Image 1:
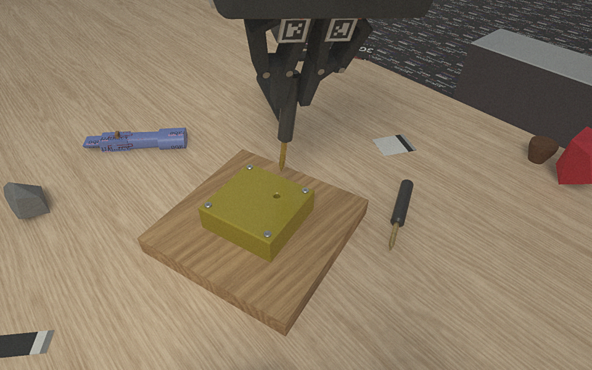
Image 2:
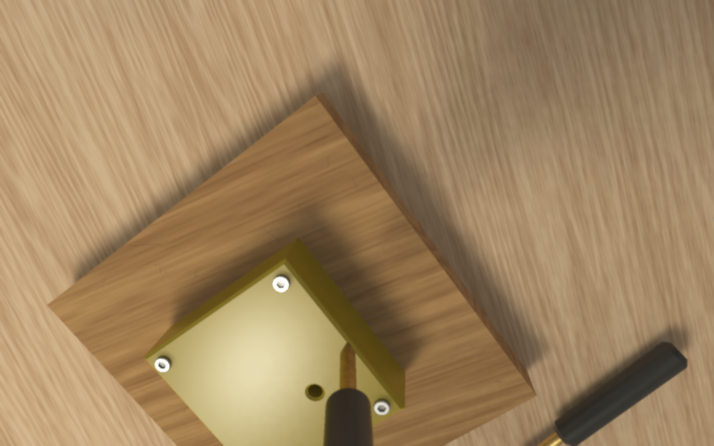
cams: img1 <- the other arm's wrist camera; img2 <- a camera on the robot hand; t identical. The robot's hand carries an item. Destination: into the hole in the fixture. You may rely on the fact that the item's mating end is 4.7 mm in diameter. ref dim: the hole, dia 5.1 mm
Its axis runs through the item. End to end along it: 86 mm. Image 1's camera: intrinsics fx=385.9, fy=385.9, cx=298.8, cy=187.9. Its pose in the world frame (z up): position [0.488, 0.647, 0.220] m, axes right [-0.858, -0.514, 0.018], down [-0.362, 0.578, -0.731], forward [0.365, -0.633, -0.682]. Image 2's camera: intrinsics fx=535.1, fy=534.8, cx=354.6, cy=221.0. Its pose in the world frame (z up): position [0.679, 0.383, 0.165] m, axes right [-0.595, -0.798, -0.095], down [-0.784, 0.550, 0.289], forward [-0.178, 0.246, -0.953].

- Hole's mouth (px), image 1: [276, 195]
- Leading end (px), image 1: [281, 171]
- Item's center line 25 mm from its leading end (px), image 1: [284, 146]
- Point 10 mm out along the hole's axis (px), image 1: [276, 186]
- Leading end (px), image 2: [347, 342]
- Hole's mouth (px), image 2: [314, 392]
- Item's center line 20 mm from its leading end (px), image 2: [347, 379]
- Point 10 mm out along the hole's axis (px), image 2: [309, 411]
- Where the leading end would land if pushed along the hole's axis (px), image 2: [349, 336]
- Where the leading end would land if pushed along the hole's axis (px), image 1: [281, 174]
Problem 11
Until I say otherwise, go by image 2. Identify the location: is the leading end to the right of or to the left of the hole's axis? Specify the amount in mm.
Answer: Right, 6.4 mm
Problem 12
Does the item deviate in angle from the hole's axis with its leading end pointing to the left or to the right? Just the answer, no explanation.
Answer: Left
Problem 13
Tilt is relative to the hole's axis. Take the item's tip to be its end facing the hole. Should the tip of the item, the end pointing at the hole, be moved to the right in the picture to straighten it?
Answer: Yes
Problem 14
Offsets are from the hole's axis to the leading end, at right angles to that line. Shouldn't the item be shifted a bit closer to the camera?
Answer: No
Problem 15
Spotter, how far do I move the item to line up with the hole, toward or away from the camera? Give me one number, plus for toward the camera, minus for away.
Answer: -23.7 mm
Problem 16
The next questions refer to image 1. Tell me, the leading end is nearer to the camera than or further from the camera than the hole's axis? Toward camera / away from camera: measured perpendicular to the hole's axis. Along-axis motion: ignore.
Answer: Further
